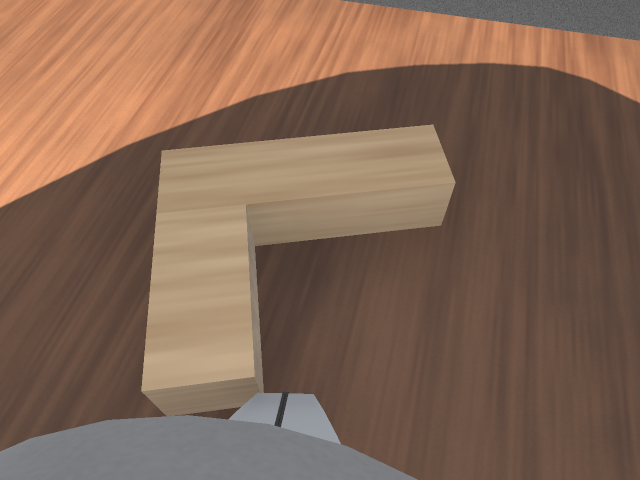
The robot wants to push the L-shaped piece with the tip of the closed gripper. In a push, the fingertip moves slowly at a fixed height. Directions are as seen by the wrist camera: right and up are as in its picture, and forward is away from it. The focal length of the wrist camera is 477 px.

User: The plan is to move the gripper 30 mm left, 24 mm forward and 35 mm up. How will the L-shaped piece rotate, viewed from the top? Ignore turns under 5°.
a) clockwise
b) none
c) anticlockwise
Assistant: a

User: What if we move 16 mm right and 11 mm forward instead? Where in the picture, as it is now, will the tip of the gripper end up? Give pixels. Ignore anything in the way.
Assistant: (341, 390)
